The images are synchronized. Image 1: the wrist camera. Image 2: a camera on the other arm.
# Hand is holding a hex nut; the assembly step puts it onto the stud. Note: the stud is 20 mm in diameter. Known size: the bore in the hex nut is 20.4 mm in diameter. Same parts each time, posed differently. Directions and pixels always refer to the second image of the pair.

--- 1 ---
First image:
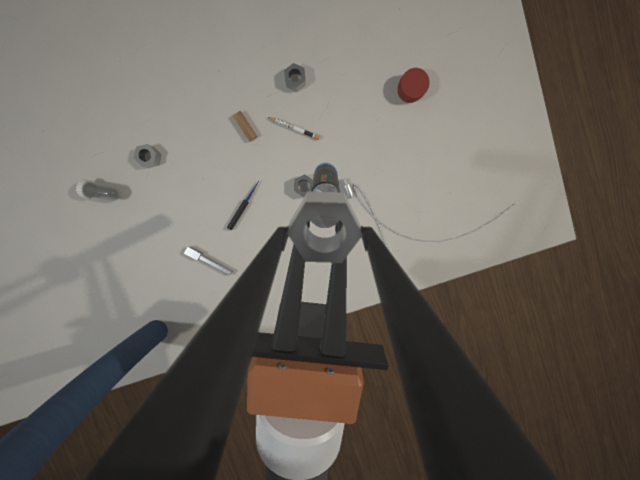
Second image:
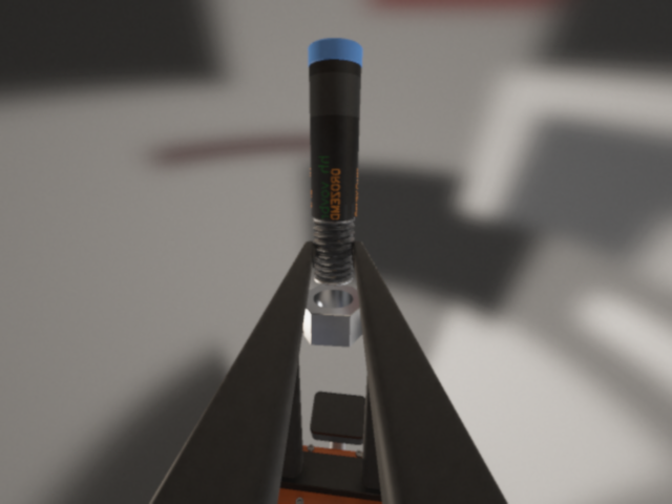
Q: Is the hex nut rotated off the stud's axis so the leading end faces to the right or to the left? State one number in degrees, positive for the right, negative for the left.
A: 0

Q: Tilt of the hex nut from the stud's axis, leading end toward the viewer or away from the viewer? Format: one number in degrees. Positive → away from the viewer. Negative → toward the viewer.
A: 0

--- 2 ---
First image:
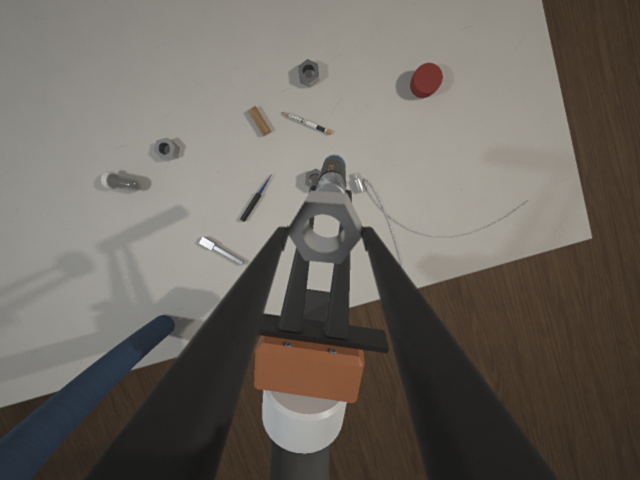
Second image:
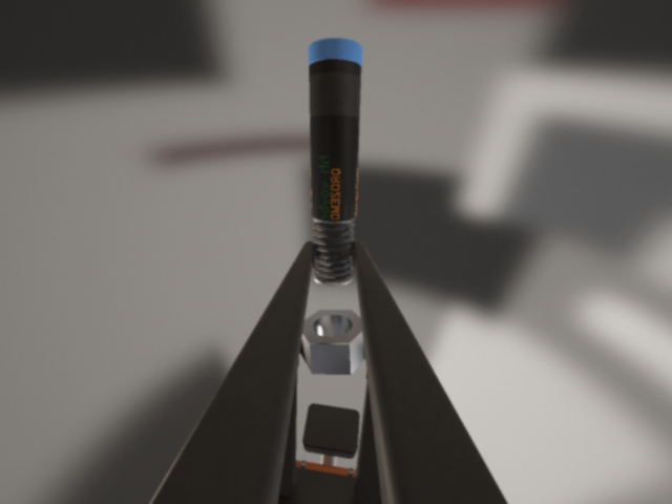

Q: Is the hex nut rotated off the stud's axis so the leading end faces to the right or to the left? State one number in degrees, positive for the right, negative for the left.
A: -4

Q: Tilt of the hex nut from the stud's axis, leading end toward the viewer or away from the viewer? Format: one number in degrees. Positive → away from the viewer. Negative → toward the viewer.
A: 1

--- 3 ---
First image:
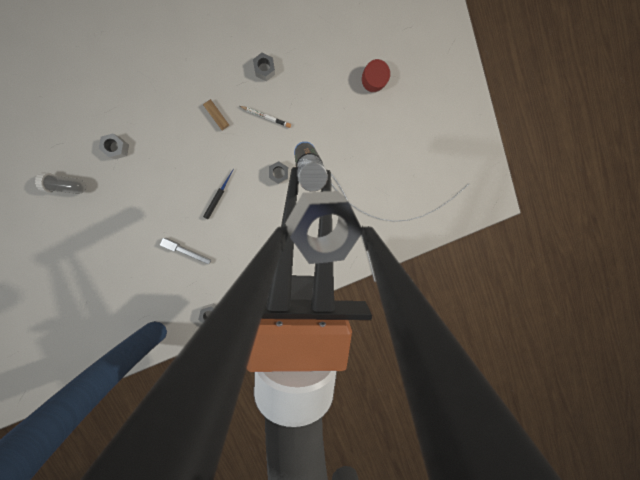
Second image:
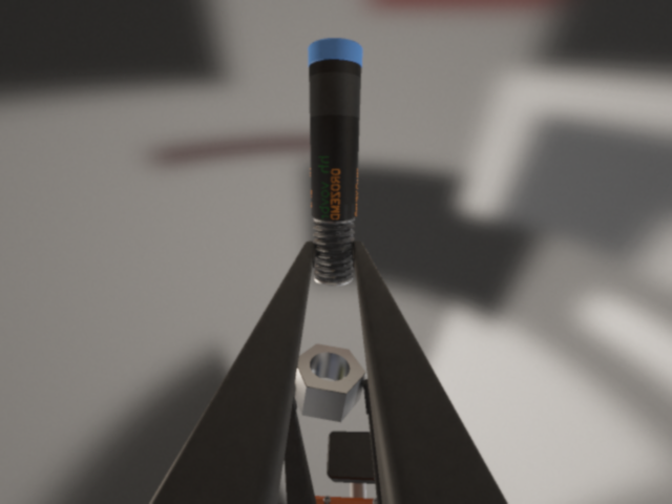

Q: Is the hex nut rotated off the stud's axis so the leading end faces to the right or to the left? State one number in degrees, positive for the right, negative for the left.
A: 8

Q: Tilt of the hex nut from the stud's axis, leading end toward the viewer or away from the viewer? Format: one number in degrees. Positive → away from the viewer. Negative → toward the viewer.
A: 0
